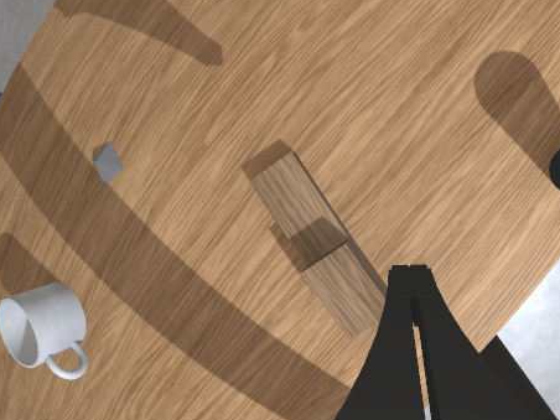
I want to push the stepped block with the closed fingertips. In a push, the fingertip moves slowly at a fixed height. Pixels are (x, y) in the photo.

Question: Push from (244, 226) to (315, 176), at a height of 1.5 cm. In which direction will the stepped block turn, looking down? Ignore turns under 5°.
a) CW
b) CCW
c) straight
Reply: a
